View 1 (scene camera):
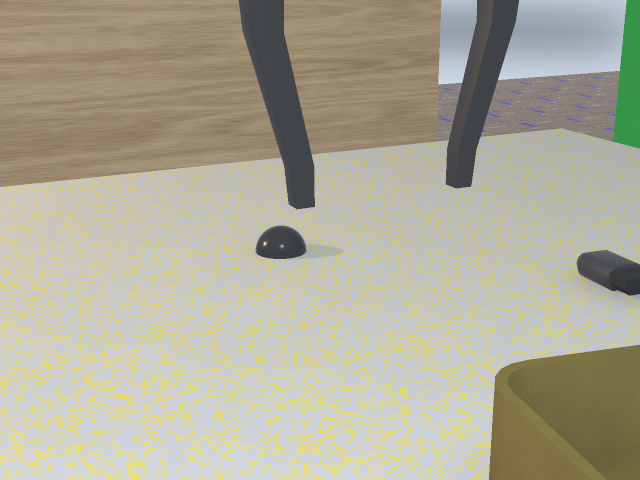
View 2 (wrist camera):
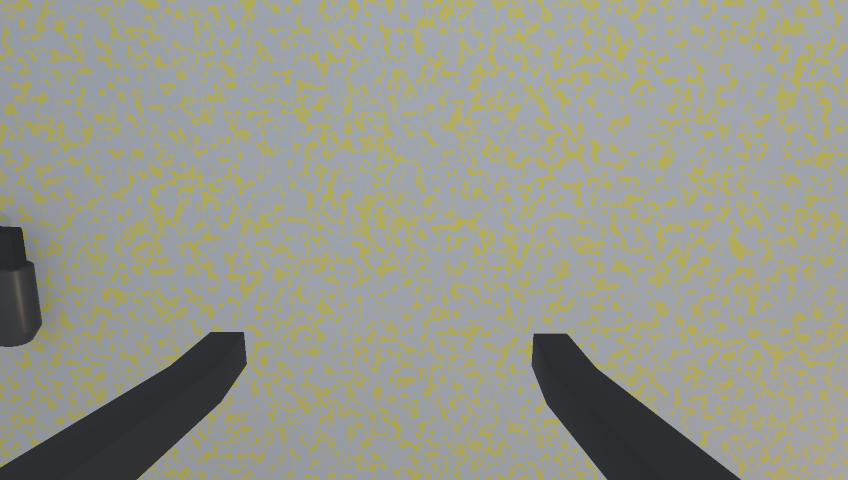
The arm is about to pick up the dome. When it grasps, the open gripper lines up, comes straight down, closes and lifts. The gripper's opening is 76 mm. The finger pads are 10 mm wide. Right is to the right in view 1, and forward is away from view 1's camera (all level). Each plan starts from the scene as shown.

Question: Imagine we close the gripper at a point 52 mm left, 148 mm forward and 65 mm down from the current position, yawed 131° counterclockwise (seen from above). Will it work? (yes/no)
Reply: no

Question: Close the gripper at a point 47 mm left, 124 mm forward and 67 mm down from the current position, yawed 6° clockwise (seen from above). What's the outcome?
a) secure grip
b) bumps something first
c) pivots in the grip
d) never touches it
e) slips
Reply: e

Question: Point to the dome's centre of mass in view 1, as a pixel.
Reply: (280, 241)
